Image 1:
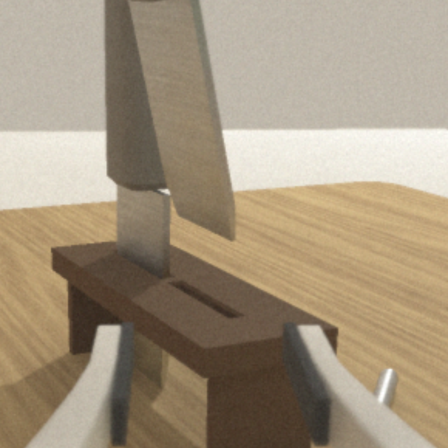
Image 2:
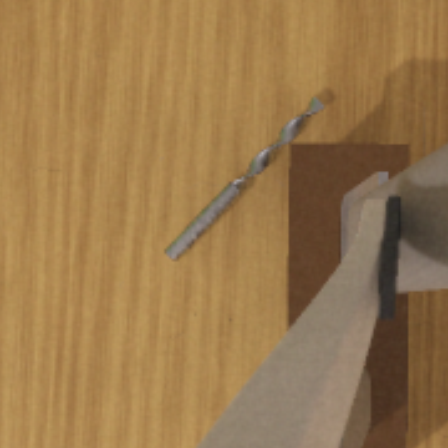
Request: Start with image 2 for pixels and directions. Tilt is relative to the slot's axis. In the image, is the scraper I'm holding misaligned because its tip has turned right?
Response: No

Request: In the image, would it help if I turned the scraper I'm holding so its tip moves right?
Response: Yes
